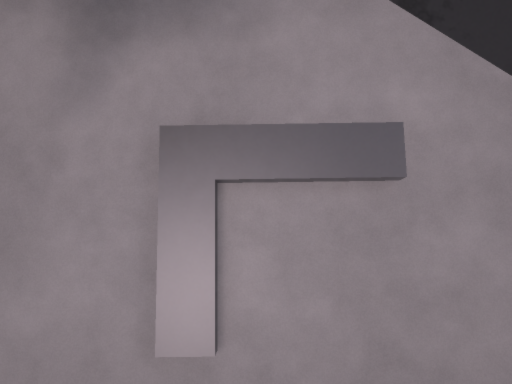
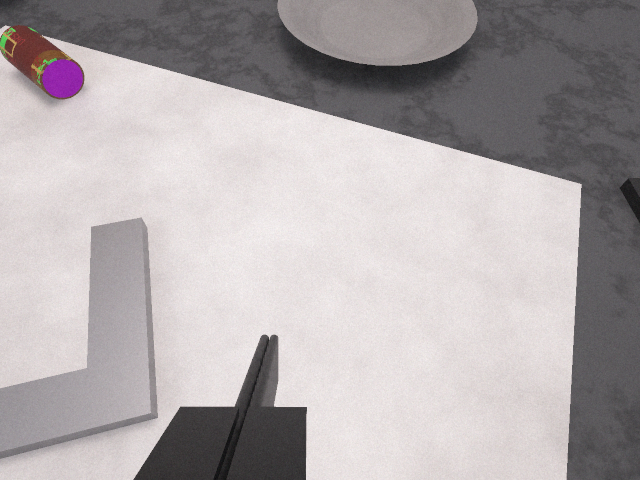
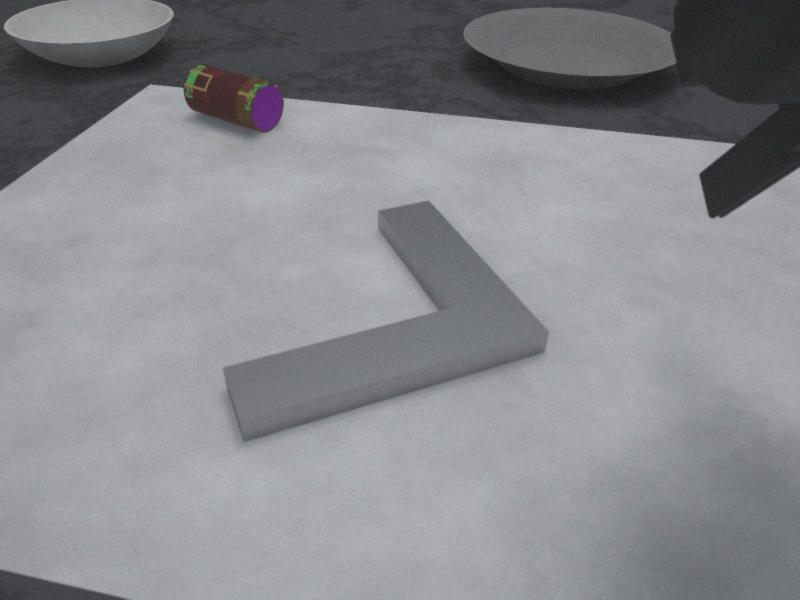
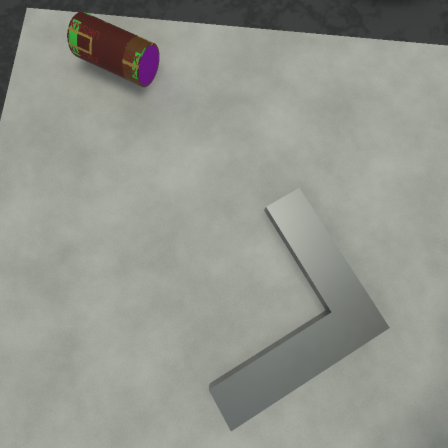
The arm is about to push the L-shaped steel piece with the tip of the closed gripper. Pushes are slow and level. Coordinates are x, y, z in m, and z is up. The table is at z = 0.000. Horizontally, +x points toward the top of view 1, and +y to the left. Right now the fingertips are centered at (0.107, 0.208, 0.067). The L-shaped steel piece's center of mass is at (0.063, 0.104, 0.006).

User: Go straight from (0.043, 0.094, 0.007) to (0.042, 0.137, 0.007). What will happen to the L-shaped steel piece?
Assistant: It slides, and turns clockwise by about 10° (seen from above).
